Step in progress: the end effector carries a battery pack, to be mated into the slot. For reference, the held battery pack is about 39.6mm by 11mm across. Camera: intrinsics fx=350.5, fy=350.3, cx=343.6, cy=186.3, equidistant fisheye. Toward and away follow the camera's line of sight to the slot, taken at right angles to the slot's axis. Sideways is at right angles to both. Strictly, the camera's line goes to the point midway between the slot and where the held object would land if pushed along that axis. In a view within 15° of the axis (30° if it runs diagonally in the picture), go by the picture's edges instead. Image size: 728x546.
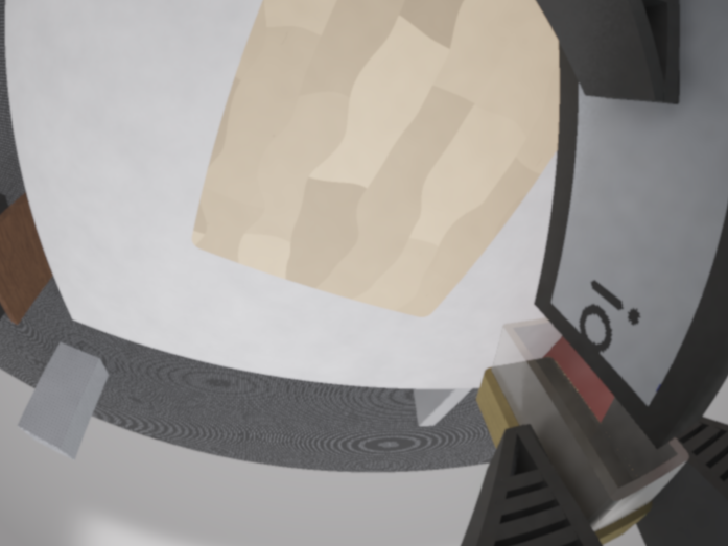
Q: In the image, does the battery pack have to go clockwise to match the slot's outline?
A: Yes.
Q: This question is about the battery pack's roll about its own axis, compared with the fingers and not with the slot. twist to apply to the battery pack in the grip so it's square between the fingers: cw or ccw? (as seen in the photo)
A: cw
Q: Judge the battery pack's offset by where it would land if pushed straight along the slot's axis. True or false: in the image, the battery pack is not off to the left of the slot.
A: True
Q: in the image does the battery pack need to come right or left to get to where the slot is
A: left
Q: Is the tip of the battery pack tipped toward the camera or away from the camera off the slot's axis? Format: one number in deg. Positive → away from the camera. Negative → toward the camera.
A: +2
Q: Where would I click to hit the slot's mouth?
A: (587, 385)
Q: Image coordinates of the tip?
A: (608, 362)
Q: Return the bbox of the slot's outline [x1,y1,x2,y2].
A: [512, 319, 678, 488]
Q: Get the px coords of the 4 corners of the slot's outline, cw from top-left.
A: (512, 327), (562, 319), (678, 454), (618, 488)
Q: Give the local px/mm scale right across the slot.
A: 5.1
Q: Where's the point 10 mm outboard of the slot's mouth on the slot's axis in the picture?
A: (607, 340)
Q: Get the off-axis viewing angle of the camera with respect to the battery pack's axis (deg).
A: 53°
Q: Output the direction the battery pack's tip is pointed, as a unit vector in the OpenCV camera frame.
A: [0.03, 0.97, 0.25]
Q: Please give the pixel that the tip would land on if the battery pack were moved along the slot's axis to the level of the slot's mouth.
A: (598, 383)
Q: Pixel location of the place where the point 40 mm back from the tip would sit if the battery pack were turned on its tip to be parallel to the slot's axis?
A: (667, 116)
